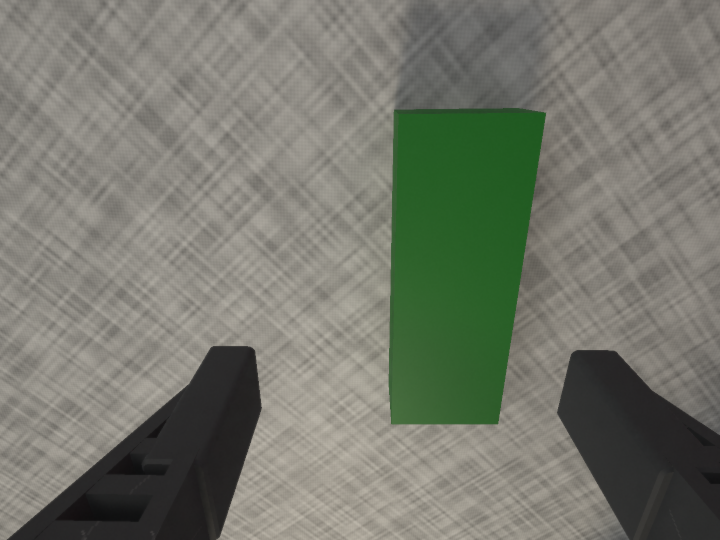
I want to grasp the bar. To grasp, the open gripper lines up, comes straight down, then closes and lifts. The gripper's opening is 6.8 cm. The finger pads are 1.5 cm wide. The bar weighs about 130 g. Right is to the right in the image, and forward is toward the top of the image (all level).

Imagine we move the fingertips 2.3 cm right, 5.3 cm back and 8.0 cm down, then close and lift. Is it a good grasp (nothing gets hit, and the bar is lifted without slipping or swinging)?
Yes
